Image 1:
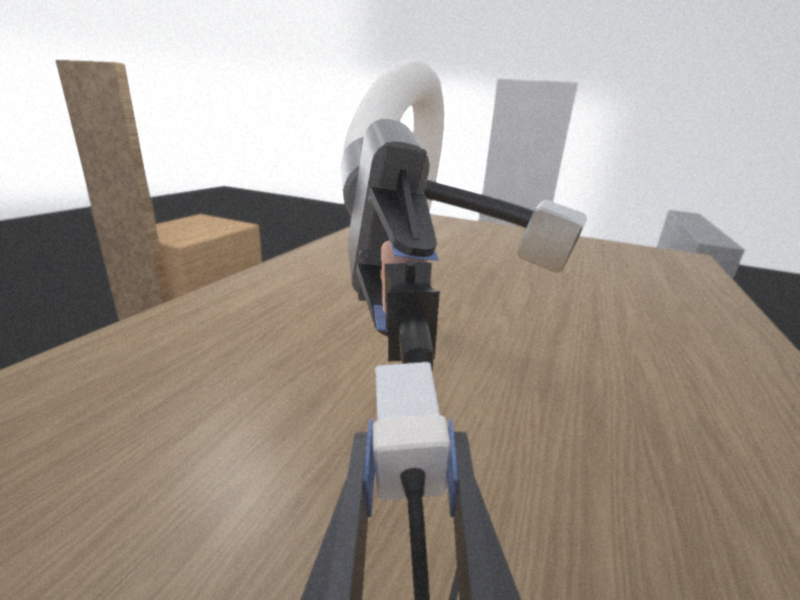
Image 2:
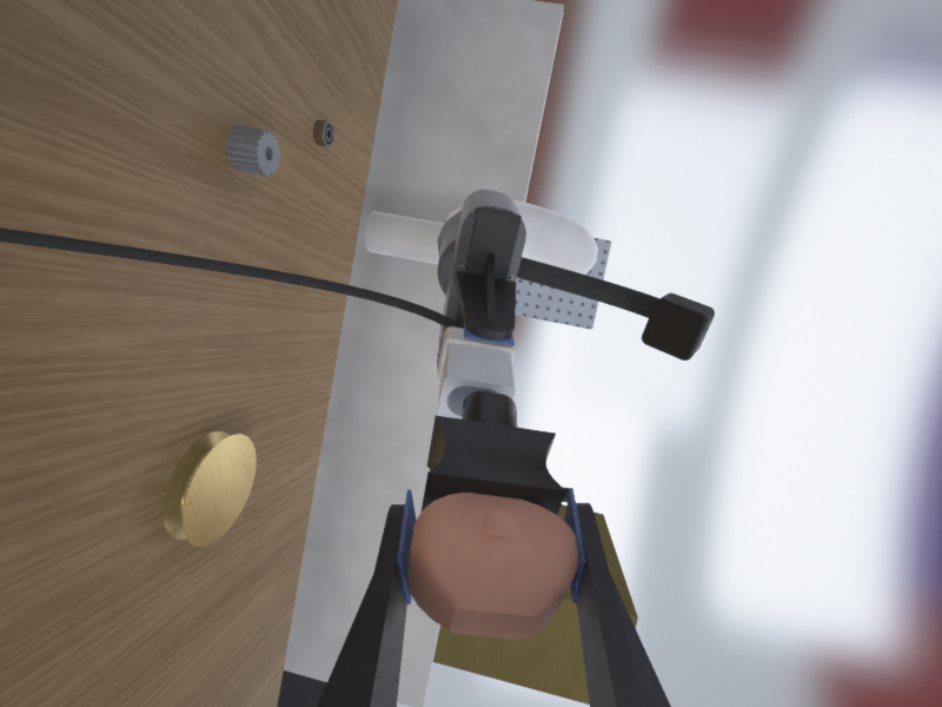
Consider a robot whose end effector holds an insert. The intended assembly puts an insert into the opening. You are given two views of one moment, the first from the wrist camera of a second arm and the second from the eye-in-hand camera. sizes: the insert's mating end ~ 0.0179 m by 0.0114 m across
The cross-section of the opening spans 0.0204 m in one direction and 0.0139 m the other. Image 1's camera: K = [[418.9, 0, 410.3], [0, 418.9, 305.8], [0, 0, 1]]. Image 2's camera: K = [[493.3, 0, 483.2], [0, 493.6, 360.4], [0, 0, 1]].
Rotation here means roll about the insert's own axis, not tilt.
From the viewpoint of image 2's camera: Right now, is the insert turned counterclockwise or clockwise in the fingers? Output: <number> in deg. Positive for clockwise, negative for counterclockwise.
12
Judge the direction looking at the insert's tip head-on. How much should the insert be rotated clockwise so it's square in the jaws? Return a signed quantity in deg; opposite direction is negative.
12
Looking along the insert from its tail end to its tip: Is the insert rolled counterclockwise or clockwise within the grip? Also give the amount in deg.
clockwise, 12°
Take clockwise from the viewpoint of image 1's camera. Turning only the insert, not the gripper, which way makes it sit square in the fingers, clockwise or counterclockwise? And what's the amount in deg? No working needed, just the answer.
clockwise, 12°
